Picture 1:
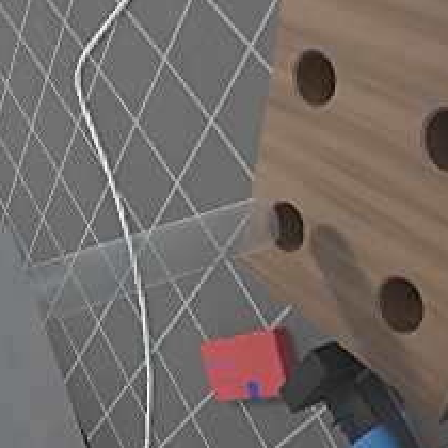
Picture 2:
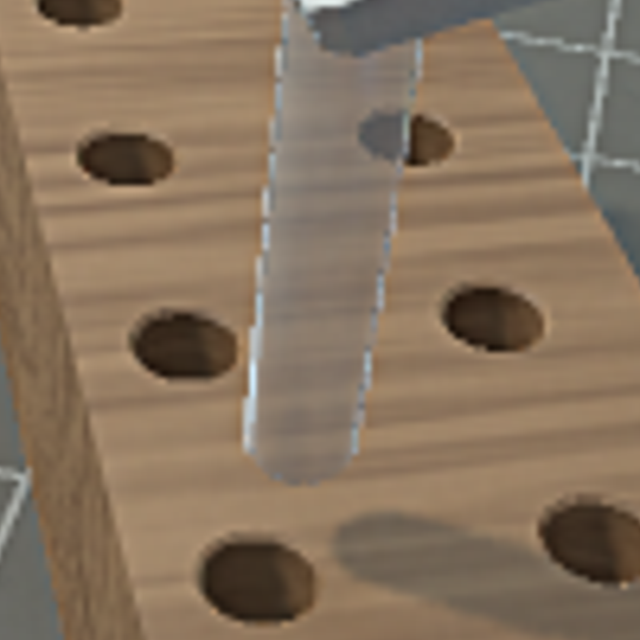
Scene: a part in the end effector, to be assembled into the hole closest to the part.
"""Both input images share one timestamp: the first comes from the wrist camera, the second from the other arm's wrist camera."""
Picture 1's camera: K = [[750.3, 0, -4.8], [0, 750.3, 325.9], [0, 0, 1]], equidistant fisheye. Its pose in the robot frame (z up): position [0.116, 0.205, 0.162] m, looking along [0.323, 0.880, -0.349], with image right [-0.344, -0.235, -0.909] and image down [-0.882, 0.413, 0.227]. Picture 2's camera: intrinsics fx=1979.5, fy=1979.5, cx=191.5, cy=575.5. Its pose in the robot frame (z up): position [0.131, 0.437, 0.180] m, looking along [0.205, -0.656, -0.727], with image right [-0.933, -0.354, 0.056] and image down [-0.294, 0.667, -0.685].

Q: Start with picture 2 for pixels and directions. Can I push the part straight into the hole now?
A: Not yet. Swing the part's rear end 8° farther from the camera, pivoting on its leading end. Move the part 2 mm left and 6 mm closer to the camera. Then push it straight in.
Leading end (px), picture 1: (265, 221)
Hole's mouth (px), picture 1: (284, 227)
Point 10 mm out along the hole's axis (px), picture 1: (251, 235)
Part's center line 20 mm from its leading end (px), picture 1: (184, 247)
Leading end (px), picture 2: (300, 444)
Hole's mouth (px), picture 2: (259, 576)
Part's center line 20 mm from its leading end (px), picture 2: (319, 289)
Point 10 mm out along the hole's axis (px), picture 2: (269, 499)
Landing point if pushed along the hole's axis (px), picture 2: (288, 530)
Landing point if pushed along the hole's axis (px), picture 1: (302, 213)
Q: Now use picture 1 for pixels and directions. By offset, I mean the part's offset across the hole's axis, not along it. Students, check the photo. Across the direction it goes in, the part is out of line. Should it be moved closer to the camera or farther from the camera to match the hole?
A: Farther
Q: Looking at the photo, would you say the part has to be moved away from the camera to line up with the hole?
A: Yes
